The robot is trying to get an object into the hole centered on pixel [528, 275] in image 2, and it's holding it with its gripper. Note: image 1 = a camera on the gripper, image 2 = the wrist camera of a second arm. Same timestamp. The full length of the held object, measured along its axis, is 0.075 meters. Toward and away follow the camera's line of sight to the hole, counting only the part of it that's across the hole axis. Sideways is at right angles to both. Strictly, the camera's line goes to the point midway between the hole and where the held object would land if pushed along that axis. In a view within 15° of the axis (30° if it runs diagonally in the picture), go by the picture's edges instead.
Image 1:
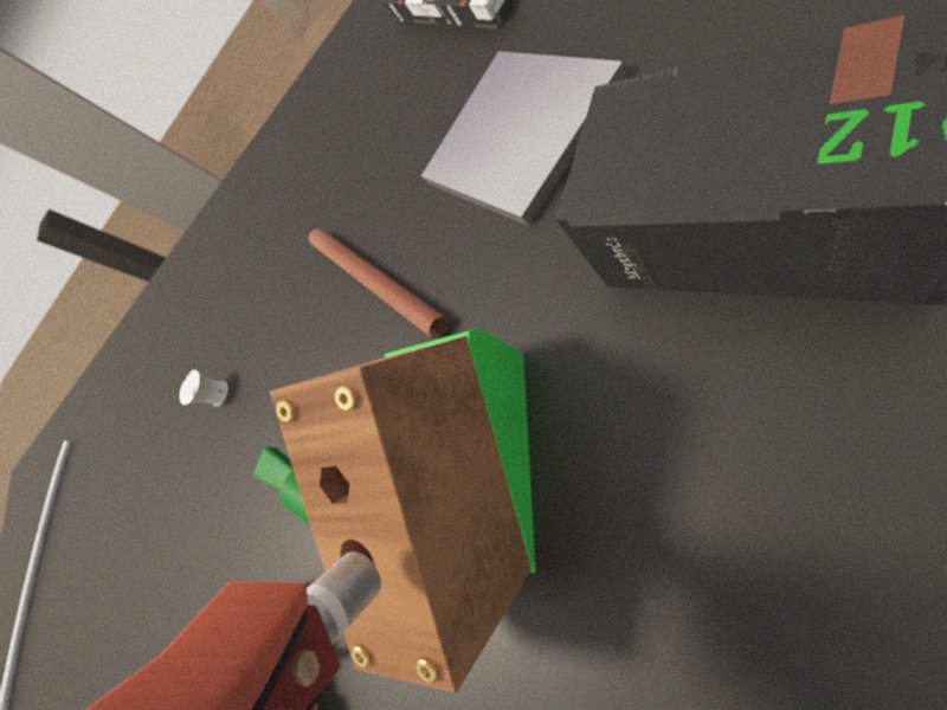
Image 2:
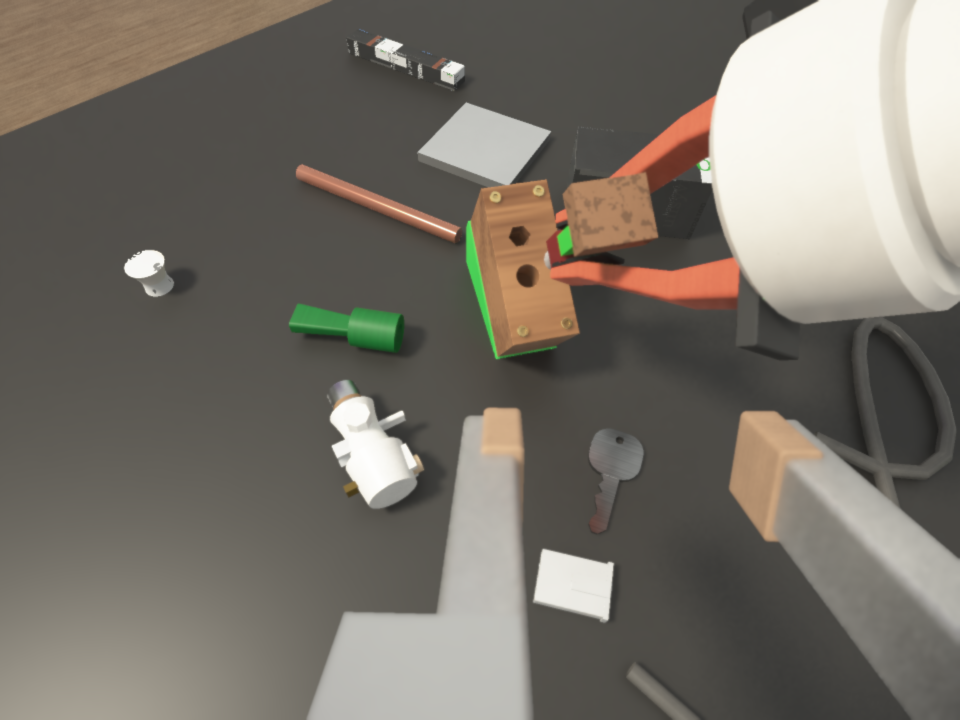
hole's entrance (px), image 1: (357, 561)
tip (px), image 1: (362, 573)
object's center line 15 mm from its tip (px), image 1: (304, 630)
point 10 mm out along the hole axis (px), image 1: (324, 588)
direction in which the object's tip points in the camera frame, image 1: [0.48, -0.26, 0.84]
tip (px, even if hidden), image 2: (555, 260)
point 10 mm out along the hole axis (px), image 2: (532, 270)
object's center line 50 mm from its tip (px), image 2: (590, 230)
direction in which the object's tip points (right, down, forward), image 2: [-0.12, 0.03, 0.99]
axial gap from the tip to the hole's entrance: 9 mm
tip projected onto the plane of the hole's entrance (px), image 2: (550, 265)
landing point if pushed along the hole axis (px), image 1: (389, 549)
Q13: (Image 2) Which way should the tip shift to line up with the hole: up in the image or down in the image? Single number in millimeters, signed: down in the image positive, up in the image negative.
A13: 5
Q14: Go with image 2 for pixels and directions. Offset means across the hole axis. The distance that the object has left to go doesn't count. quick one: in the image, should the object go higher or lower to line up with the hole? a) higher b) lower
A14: b
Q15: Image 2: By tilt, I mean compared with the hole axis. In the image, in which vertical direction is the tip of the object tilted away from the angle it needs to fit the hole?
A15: Up
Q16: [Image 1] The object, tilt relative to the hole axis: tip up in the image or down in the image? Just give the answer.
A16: up
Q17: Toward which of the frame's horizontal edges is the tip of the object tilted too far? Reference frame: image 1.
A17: Toward the top edge
